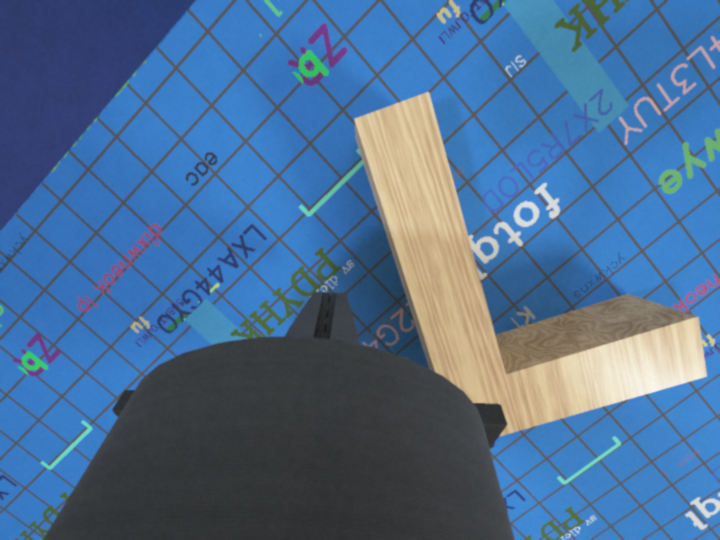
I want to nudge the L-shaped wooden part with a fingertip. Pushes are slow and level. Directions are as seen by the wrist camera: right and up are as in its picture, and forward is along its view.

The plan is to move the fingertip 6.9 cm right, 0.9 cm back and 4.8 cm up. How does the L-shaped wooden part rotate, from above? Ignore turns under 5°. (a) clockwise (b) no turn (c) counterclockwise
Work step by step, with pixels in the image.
The push goes from (330, 298) to (522, 165).
In the image, it goes mostly right.
The center of mass is at (488, 308). Projected to the push's height, it's at (496, 314).
The push's line passes above the center of mass.
Pushing right, above the center of mass, turns it clockwise.
Answer: a

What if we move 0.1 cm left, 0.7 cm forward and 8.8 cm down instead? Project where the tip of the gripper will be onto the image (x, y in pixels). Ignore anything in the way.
(329, 514)

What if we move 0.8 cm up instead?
(330, 278)

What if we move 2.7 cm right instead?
(401, 298)

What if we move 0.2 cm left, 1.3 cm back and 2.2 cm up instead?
(320, 236)
